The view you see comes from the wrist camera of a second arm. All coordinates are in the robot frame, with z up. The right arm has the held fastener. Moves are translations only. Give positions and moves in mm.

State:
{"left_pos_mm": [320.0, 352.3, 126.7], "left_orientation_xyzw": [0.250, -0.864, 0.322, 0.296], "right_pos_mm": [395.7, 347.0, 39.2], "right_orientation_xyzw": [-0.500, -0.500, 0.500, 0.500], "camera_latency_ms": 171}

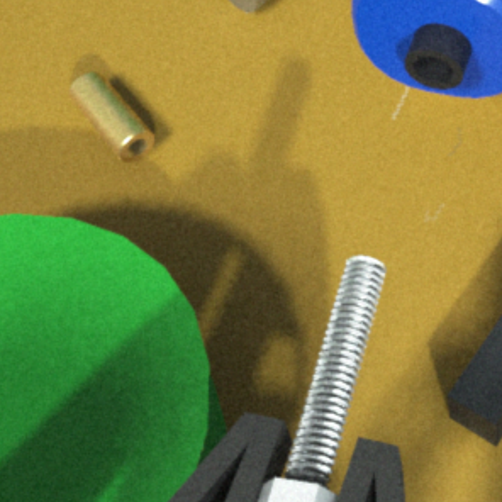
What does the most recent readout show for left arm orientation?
[0.250, -0.864, 0.322, 0.296]
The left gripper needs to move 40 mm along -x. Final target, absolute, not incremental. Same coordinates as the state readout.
[280.0, 352.3, 126.7]
